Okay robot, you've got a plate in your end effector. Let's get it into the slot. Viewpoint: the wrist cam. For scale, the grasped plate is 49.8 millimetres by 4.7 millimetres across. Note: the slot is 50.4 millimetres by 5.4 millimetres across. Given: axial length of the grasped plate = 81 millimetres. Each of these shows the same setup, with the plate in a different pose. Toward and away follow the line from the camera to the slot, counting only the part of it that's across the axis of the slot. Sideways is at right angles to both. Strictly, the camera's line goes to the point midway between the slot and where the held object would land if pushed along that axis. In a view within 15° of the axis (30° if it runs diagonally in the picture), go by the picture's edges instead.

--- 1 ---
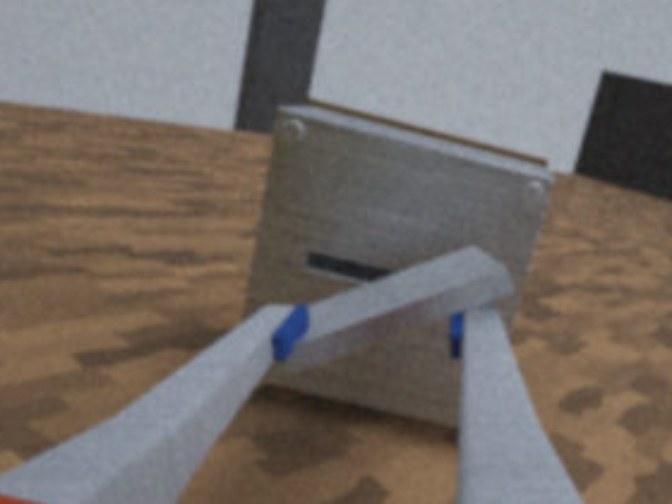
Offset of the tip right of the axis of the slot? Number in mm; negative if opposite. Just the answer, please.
1.8
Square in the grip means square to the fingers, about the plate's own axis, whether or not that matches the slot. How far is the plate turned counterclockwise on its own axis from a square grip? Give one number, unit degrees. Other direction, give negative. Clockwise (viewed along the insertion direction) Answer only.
19
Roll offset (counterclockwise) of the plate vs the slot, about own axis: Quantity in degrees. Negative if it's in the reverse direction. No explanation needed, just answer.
34
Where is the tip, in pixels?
[393, 283]

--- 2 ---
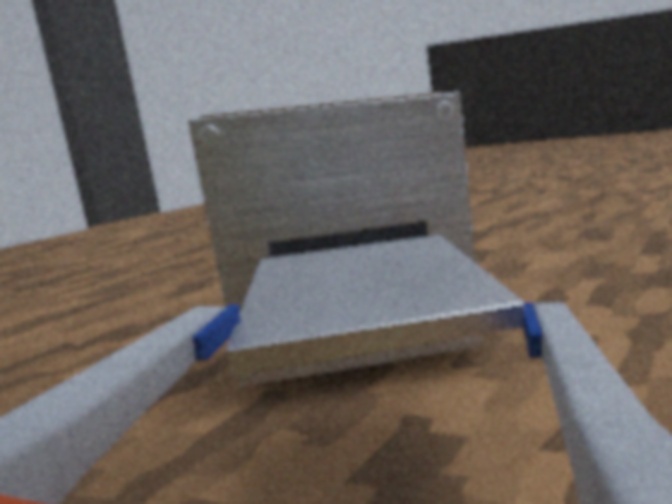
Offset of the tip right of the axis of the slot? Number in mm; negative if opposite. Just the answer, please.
-0.2
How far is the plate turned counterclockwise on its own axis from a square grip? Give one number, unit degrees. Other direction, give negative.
5
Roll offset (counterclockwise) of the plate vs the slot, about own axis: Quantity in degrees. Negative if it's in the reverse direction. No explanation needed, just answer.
0
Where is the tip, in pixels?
[353, 255]

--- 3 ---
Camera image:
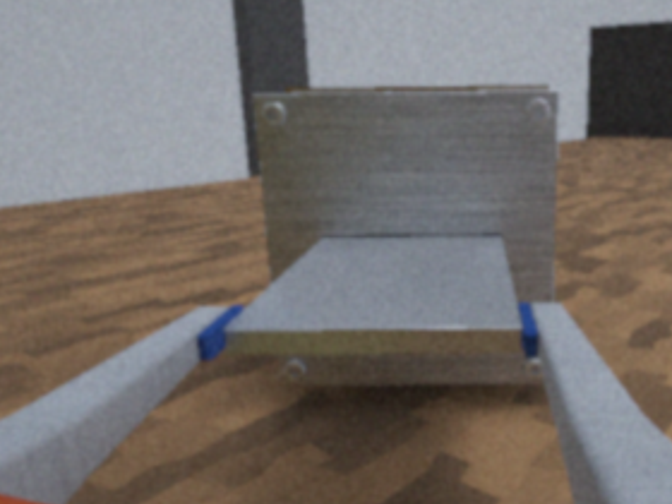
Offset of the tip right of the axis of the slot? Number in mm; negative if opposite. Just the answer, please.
0.0
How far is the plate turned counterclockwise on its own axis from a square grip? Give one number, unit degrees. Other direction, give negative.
0
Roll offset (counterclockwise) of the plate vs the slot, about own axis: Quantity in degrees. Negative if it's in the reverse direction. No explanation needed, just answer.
0
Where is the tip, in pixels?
[412, 245]

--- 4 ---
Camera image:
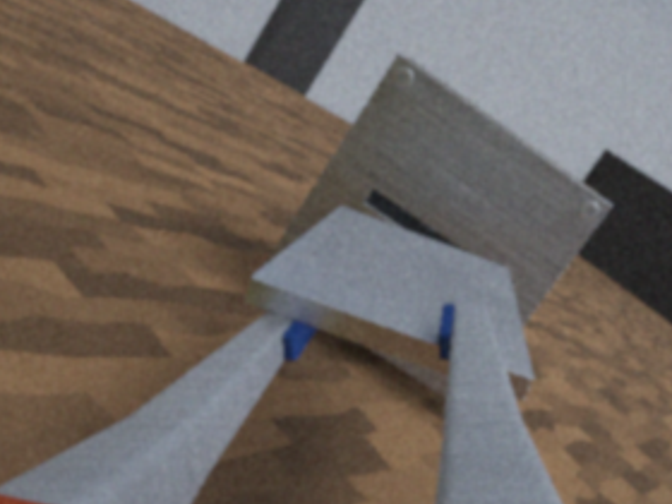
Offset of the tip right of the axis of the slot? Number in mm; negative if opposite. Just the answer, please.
-2.1
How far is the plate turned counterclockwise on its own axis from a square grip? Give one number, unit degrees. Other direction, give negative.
-22
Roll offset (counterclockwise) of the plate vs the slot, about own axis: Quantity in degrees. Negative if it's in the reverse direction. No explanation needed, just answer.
14
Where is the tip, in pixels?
[422, 245]

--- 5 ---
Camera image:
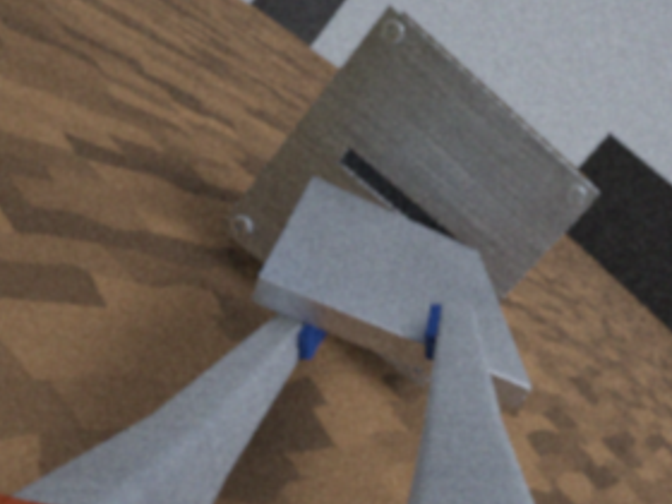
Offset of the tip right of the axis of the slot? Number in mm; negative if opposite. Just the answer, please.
-2.6
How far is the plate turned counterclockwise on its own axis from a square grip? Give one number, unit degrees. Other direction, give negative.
-28
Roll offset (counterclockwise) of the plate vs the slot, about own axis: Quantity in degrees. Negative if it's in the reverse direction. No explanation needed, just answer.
14
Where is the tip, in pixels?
[394, 222]

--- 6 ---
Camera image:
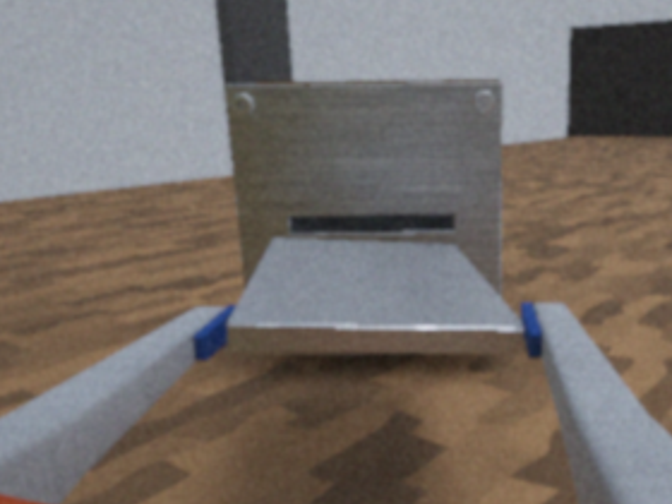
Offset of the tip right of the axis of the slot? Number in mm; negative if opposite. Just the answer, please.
0.7
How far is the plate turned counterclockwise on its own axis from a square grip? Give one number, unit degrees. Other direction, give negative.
-5
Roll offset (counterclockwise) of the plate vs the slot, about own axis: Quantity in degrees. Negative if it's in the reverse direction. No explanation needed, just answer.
-5
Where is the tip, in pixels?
[365, 249]

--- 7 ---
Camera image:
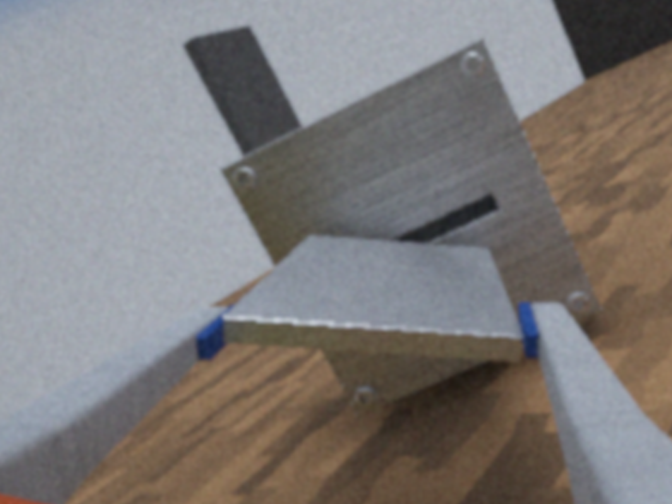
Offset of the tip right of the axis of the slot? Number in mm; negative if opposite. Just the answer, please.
-4.5
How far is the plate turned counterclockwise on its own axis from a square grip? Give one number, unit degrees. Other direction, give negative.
-5
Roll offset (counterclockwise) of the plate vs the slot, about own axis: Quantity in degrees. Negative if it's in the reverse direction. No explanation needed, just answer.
-30
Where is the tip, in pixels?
[399, 250]

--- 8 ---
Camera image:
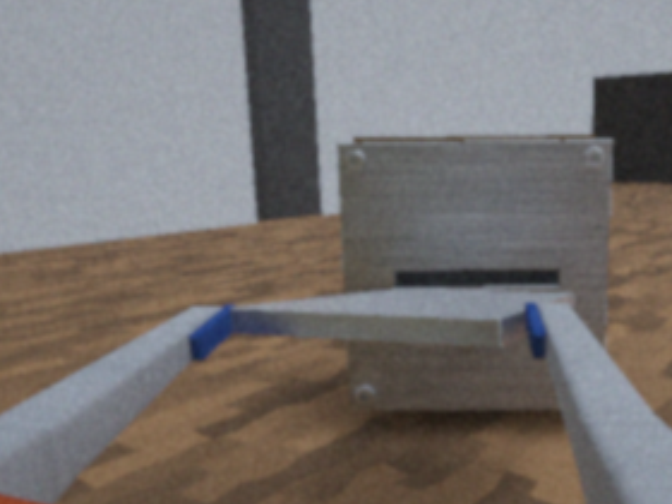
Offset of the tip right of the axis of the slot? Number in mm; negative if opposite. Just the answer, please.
2.1
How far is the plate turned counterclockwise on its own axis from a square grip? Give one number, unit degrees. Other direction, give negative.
-1
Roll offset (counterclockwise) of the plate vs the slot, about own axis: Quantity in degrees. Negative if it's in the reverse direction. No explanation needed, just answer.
0
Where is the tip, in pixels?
[485, 299]
